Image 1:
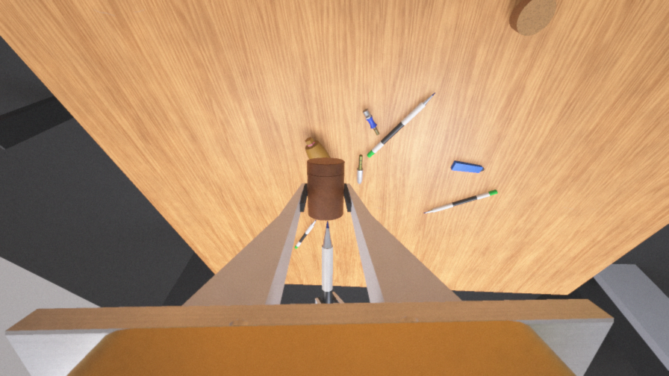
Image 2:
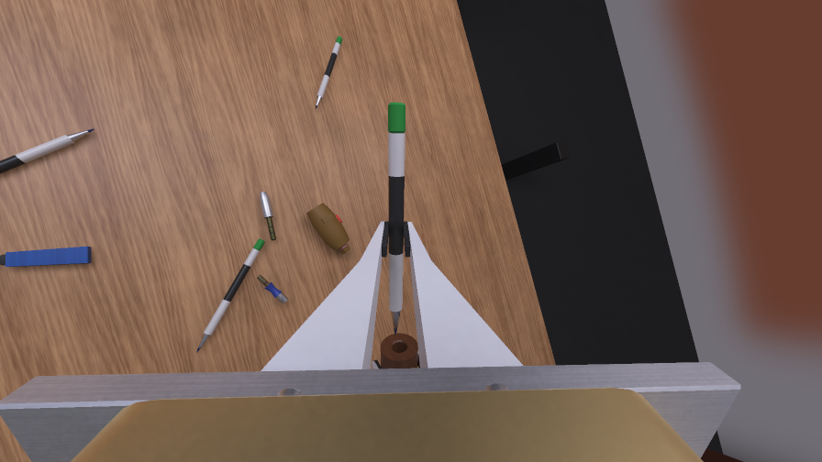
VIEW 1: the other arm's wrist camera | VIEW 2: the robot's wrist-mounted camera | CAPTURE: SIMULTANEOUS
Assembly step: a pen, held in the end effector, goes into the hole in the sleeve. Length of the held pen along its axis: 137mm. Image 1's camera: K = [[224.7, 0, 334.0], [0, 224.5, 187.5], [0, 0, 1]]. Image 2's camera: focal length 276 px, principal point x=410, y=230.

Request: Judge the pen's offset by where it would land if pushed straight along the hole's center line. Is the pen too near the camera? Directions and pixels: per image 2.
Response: No
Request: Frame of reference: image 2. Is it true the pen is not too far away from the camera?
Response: No
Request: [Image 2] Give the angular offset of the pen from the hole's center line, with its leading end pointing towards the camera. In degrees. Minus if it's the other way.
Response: 0
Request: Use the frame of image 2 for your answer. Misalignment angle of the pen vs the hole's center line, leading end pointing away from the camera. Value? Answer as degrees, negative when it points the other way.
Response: 0
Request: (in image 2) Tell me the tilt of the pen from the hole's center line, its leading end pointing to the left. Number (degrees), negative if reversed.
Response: 0
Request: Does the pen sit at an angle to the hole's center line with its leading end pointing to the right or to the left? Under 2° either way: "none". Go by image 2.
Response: none
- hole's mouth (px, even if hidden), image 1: x=325, y=212
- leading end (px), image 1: x=327, y=221
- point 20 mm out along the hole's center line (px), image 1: x=325, y=238
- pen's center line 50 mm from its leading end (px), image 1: x=327, y=278
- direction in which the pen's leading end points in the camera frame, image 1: [0.01, -0.95, -0.30]
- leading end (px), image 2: x=395, y=334
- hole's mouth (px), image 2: x=399, y=346
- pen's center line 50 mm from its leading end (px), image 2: x=395, y=265
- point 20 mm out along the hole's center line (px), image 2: x=399, y=320
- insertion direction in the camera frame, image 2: [-0.02, 0.94, 0.34]
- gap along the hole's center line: 0.8 cm
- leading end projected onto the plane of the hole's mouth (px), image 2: x=395, y=343
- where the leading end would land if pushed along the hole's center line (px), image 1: x=327, y=211
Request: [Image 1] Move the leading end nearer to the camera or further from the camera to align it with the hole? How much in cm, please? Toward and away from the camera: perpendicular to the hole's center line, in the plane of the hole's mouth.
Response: nearer, 0.3 cm
